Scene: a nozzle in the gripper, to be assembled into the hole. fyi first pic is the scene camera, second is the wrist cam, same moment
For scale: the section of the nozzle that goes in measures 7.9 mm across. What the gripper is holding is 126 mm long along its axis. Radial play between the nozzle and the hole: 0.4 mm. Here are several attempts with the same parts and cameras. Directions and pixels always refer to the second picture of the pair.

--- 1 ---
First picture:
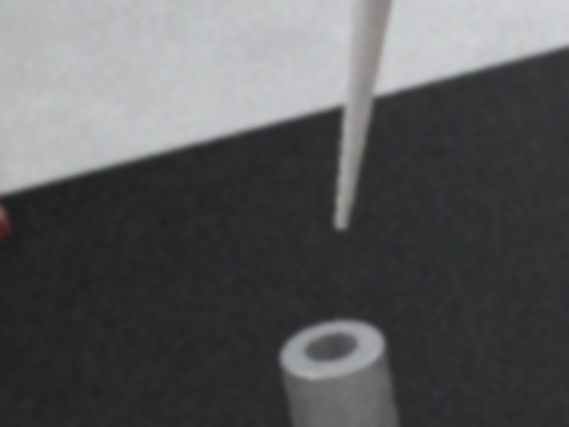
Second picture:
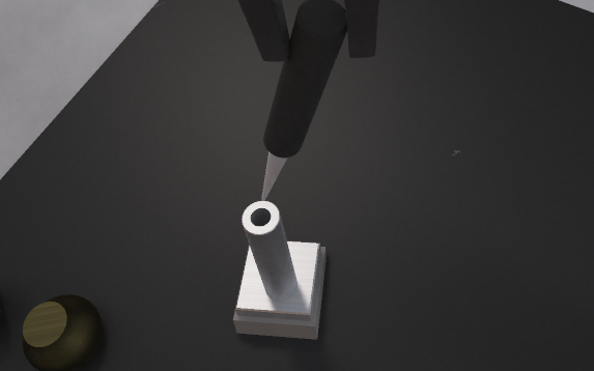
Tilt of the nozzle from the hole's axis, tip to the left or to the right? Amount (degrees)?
12 degrees left

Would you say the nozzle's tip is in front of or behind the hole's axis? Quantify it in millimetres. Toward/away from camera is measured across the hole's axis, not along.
4.0 mm in front

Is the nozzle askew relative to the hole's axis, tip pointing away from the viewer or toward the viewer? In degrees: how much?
14 degrees away
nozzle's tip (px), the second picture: (263, 199)
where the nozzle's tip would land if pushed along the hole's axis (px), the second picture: (270, 222)
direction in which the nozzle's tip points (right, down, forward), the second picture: [-0.23, 0.51, 0.83]

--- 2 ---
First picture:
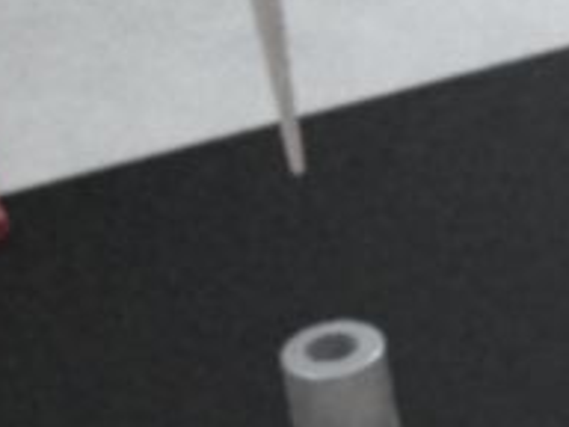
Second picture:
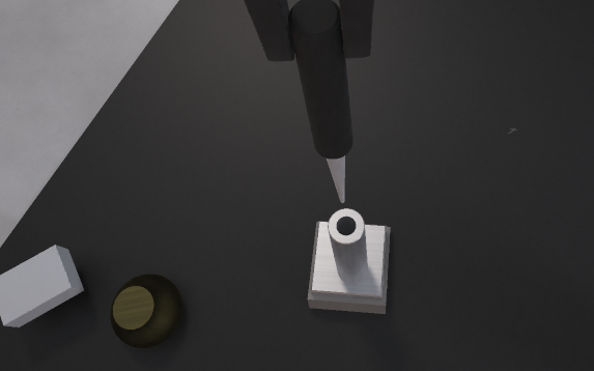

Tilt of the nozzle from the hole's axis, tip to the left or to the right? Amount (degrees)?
0 degrees

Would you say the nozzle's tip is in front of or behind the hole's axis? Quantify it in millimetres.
0.0 mm

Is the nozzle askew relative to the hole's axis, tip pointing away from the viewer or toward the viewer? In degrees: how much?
0 degrees
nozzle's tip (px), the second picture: (342, 201)
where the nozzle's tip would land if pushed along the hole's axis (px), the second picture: (346, 225)
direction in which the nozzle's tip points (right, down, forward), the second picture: [0.04, 0.52, 0.85]

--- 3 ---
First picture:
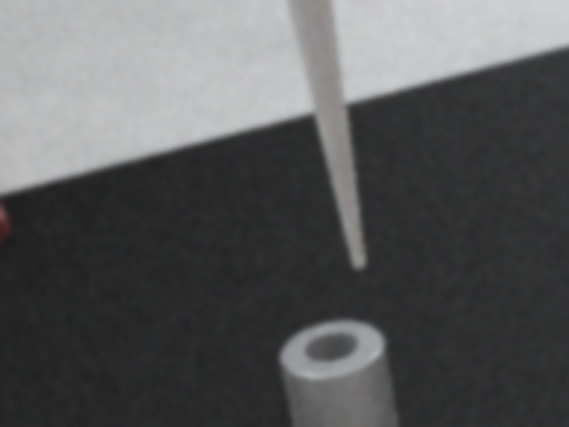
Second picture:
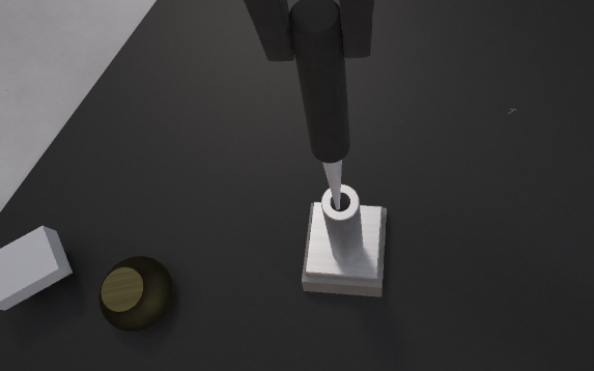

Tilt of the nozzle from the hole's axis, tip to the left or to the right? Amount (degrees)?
1 degree left

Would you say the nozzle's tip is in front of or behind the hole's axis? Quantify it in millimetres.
8.4 mm in front

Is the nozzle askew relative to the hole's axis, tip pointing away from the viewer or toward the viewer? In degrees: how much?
1 degree toward
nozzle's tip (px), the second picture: (337, 208)
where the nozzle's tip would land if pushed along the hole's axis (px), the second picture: (340, 221)
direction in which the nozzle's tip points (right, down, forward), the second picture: [0.02, 0.54, 0.84]

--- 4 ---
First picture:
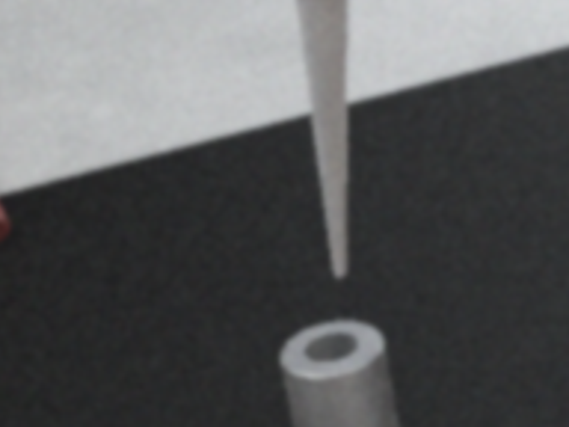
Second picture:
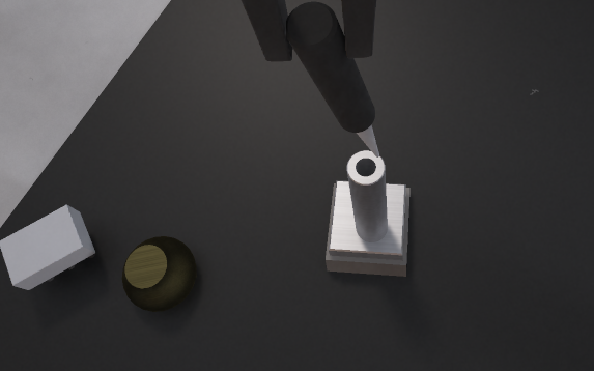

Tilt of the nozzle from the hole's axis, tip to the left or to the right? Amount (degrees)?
7 degrees right

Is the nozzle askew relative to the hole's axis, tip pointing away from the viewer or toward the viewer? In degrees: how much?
12 degrees away
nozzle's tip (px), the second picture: (377, 155)
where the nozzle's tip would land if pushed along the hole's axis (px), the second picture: (378, 166)
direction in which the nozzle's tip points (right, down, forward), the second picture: [0.16, 0.36, 0.92]

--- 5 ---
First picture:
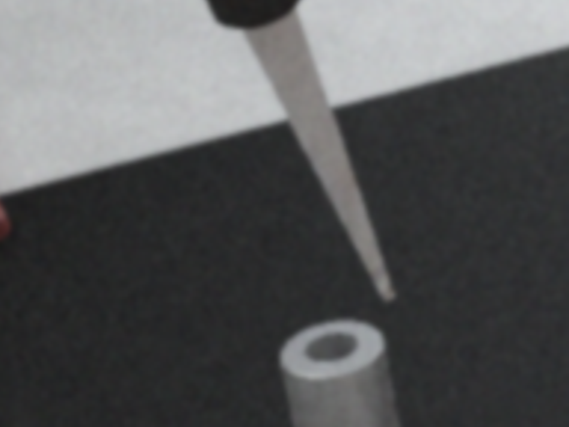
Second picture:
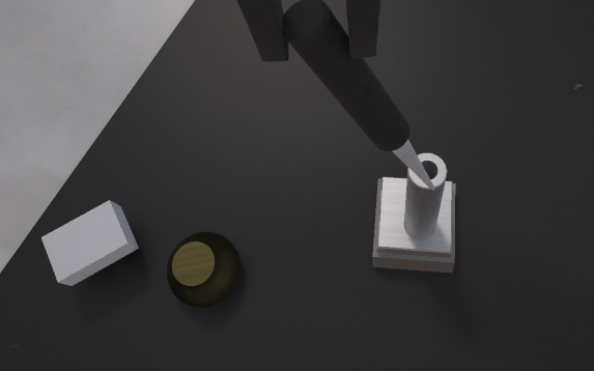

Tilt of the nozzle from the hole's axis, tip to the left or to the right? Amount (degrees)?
17 degrees right

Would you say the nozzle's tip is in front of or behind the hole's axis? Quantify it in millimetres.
11.9 mm in front

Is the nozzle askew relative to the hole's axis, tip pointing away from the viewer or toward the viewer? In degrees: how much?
5 degrees away
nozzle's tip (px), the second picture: (432, 188)
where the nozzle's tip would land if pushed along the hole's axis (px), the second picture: (431, 198)
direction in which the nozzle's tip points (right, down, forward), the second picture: [0.34, 0.47, 0.82]
